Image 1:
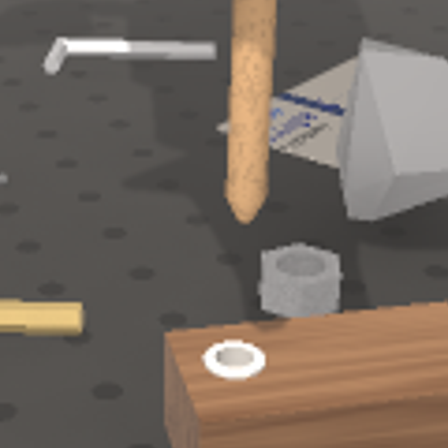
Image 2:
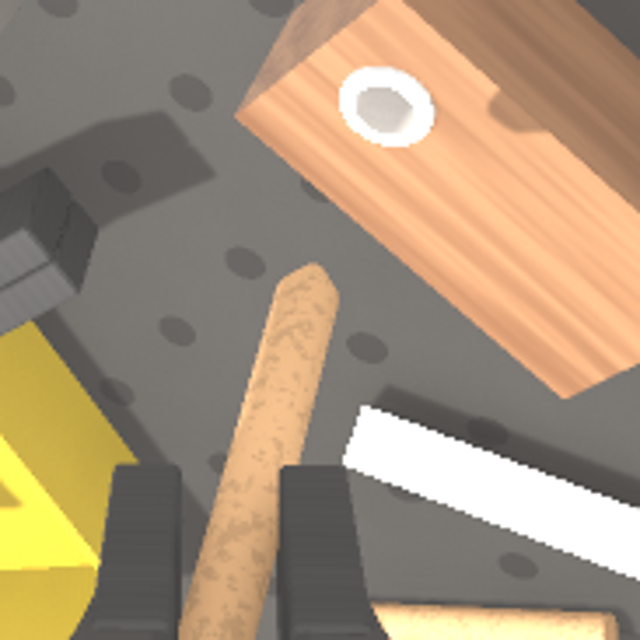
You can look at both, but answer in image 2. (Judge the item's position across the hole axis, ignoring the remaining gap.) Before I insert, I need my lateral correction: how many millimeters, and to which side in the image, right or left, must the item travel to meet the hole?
1 mm, left
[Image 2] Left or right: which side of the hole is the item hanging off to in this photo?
right
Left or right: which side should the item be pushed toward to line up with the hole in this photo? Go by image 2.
left
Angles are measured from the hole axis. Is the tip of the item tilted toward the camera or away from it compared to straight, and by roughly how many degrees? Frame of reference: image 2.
Away from the camera, 9°
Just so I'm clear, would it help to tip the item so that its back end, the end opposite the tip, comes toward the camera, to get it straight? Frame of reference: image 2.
No
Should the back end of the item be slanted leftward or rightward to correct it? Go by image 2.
It should be slanted leftward.
